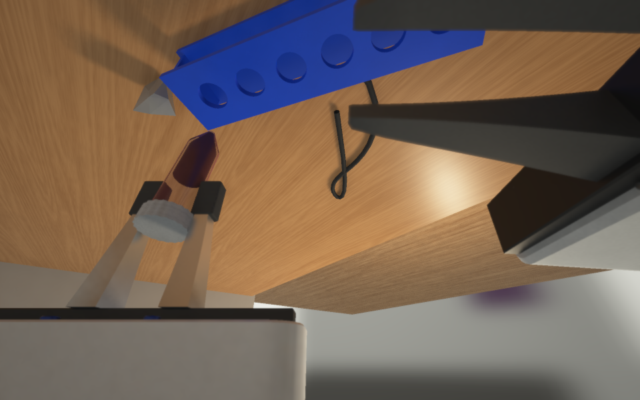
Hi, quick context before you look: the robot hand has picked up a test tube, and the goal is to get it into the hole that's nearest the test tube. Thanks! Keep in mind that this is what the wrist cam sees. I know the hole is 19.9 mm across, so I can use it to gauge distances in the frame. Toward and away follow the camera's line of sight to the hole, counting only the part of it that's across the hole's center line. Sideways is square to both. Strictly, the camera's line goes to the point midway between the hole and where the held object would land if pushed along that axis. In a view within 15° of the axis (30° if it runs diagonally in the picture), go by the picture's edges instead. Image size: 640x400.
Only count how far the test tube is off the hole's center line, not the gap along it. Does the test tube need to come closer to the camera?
Yes.
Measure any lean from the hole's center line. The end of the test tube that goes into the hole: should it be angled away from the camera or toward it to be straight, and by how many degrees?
Toward the camera, 6°
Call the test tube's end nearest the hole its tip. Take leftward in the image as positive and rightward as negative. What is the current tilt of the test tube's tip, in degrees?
-4°
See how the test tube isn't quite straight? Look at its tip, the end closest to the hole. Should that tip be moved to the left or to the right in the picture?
Left
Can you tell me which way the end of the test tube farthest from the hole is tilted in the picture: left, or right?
Left
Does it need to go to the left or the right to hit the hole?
left
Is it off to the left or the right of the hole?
right
